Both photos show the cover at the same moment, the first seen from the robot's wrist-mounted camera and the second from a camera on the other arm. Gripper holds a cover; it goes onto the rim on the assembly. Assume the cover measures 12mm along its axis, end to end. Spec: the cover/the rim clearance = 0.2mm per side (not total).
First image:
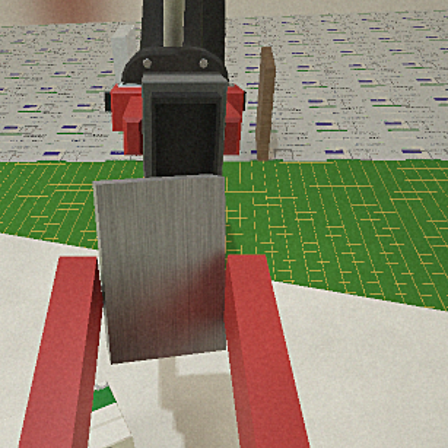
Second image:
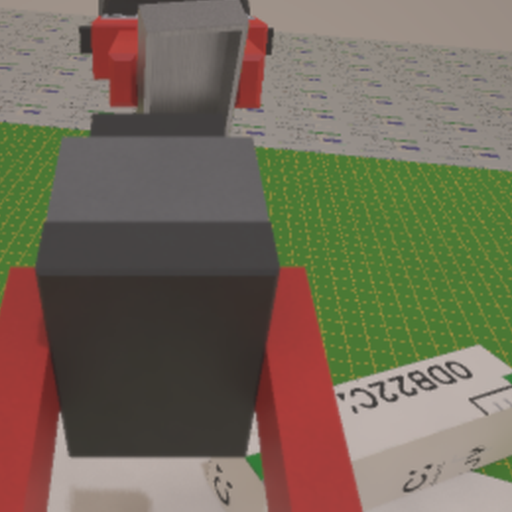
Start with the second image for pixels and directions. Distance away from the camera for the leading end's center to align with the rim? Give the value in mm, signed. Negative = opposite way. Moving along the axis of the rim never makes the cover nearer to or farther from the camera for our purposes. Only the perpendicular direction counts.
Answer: -12.3
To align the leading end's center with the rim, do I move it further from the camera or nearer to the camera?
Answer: nearer
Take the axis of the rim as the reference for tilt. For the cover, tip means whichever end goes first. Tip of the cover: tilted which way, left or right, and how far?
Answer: 10° to the right
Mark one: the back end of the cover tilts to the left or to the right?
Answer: left
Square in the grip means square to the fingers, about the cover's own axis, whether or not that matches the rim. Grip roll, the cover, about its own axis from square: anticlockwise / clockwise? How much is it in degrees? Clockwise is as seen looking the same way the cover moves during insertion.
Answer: anticlockwise, 2°
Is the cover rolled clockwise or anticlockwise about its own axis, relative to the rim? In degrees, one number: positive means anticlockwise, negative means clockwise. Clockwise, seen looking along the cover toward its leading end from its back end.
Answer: 1
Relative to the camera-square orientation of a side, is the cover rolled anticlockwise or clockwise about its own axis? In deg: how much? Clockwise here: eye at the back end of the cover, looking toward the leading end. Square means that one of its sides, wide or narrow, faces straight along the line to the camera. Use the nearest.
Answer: anticlockwise, 20°
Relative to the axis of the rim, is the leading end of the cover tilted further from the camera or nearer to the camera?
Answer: further
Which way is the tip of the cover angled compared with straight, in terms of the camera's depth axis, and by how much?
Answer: Away from the camera, 13°
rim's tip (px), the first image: (185, 151)
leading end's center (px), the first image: (156, 261)
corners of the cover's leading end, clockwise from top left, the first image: (92, 180), (209, 174), (211, 332), (106, 344)
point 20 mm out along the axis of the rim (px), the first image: (187, 165)
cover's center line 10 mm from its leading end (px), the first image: (164, 271)
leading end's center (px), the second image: (191, 91)
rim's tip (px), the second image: (157, 196)
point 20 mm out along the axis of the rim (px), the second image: (157, 145)
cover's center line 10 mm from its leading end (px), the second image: (184, 70)
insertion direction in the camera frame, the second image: [0.00, 0.72, -0.70]
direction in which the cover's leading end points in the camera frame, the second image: [0.19, 0.83, -0.52]
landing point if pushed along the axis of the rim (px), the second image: (203, 240)
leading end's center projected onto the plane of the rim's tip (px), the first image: (157, 183)
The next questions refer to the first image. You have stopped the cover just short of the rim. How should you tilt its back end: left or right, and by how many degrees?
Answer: Left, 11°
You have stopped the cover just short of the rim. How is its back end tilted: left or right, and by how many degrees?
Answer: Right, 11°
